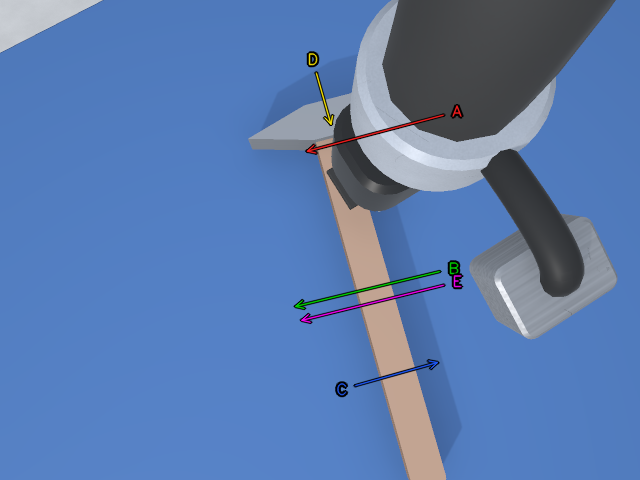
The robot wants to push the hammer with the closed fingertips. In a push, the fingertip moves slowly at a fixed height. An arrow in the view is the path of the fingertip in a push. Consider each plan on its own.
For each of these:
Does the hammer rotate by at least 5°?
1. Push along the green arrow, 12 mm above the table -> Yes
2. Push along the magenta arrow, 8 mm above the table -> Yes
